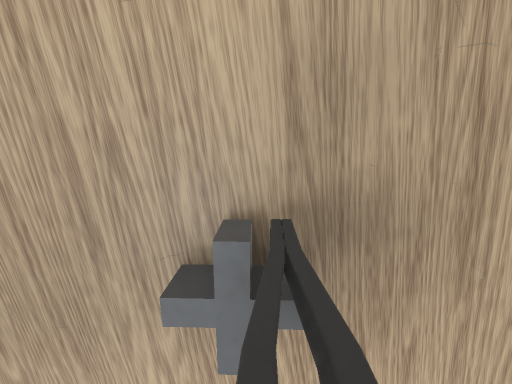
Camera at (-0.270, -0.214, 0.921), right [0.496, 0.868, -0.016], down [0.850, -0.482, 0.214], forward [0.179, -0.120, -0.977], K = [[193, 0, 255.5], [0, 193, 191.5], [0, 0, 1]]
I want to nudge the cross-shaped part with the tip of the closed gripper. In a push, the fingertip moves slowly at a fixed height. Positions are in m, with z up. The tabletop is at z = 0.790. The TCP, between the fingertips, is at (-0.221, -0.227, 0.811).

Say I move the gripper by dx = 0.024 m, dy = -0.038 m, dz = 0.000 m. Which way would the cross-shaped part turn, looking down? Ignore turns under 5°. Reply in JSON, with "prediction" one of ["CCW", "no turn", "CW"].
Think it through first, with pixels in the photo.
The push goes from (280, 230) to (245, 287).
In the photo, it goes mostly down.
The center of mass is at (235, 293). Projected to the push's height, it's at (235, 298).
The push's line passes through the center of mass.
Pushing down, through the center of mass, slides it with almost no turn.
Answer: {"prediction": "no turn"}

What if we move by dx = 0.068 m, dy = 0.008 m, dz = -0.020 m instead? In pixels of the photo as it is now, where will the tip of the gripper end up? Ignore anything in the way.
(328, 288)
